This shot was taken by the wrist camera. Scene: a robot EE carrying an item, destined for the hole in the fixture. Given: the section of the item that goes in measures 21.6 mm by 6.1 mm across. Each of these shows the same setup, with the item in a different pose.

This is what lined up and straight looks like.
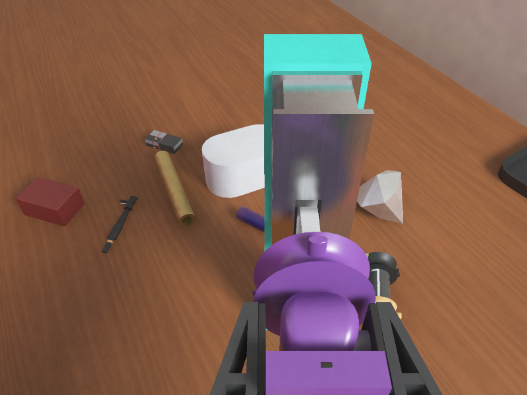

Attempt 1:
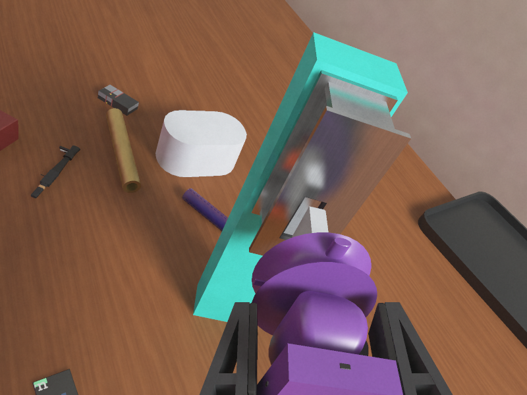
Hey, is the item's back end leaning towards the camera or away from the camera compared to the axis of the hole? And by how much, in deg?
away, 1°
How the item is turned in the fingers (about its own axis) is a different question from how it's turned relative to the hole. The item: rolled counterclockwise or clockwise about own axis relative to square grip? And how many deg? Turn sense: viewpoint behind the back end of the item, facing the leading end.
clockwise, 18°
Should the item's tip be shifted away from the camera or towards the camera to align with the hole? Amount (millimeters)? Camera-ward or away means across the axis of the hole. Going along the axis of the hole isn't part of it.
away, 2.9 mm
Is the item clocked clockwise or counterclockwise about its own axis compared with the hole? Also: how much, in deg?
counterclockwise, 2°
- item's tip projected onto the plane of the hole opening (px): [305, 215]
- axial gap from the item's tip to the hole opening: 5.4 mm

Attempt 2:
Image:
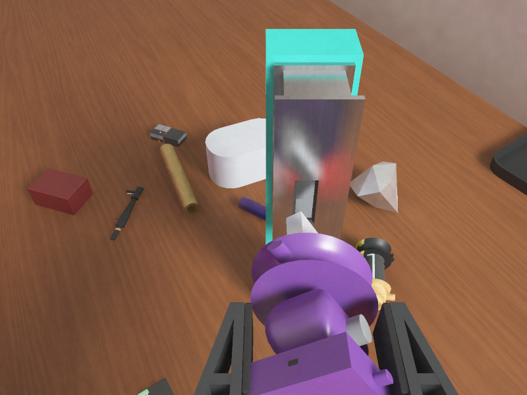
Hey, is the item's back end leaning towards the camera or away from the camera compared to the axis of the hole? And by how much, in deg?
towards, 4°
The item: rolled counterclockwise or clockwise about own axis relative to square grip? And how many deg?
counterclockwise, 32°
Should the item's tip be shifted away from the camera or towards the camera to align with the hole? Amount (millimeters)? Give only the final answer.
away, 2.4 mm
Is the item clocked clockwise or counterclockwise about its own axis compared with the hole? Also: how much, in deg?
counterclockwise, 32°
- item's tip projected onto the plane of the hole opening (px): [304, 198]
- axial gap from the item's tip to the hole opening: 17.4 mm

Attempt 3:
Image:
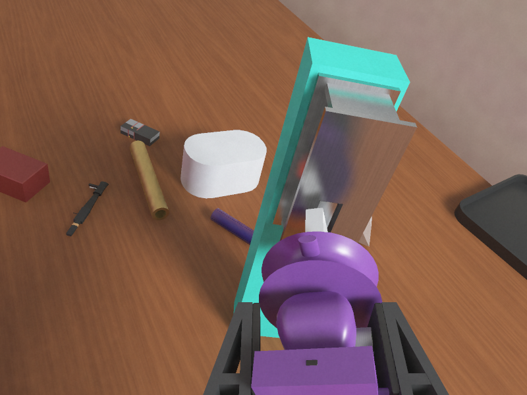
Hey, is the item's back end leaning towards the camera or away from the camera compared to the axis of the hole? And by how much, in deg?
0°
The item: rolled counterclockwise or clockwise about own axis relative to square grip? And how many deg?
counterclockwise, 13°
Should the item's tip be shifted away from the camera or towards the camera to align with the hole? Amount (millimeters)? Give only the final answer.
away, 2.5 mm
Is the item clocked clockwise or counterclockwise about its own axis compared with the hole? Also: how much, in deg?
counterclockwise, 25°
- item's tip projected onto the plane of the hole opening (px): [317, 221]
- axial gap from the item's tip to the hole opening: 3.4 mm

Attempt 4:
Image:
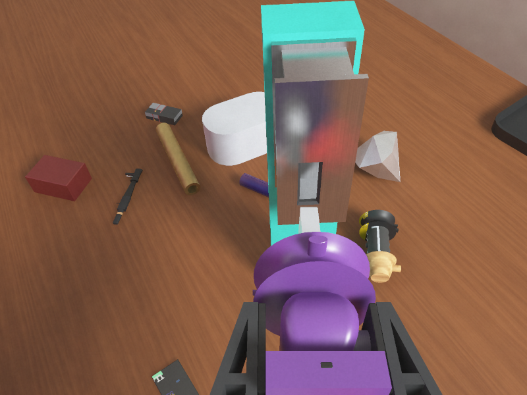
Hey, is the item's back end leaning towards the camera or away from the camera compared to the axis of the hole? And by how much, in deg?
towards, 4°
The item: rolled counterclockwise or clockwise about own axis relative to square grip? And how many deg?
0°
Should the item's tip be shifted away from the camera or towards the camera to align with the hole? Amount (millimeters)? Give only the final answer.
towards, 0.1 mm
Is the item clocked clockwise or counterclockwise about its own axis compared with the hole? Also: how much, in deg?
clockwise, 2°
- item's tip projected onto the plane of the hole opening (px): [301, 186]
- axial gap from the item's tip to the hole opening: 20.2 mm

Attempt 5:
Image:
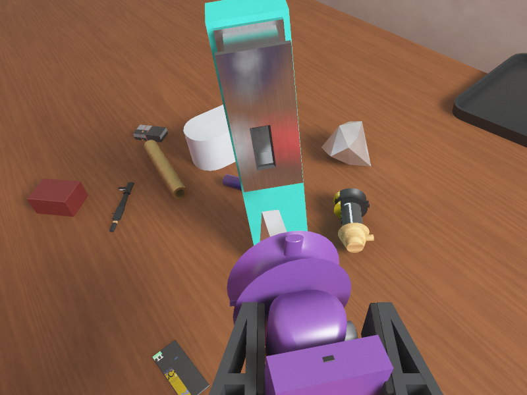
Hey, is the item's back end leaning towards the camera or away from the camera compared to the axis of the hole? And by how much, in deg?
0°
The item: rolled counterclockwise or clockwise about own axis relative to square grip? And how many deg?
clockwise, 3°
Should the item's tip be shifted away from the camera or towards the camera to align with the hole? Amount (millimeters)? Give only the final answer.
away, 3.7 mm
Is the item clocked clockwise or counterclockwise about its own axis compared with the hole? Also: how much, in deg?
clockwise, 10°
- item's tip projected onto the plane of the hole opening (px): [255, 143]
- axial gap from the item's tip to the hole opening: 53.3 mm

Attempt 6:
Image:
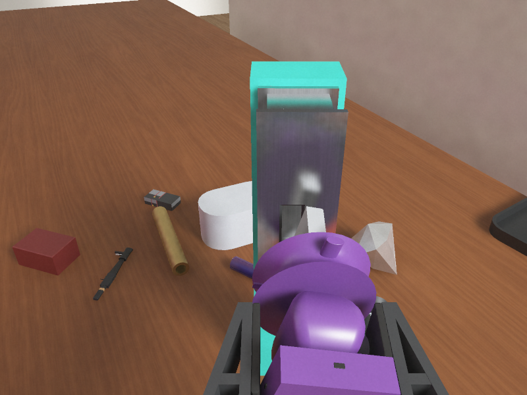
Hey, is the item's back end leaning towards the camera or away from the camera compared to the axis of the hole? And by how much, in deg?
away, 12°
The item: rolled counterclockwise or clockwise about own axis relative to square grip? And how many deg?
clockwise, 13°
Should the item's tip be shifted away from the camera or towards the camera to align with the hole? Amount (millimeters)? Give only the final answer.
away, 4.6 mm
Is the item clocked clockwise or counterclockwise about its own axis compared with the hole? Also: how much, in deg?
clockwise, 13°
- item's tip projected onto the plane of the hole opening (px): [305, 220]
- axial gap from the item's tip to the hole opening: 3.6 mm

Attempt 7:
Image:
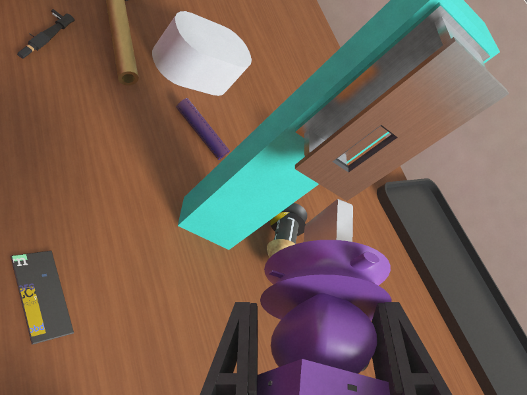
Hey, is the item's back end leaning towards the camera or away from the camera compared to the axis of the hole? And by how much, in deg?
away, 6°
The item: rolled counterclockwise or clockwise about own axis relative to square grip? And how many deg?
clockwise, 27°
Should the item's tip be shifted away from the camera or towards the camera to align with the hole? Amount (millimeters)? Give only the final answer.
towards, 4.4 mm
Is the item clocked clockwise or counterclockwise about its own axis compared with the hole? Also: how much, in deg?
counterclockwise, 11°
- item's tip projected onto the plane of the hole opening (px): [325, 162]
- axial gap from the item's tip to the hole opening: 26.4 mm
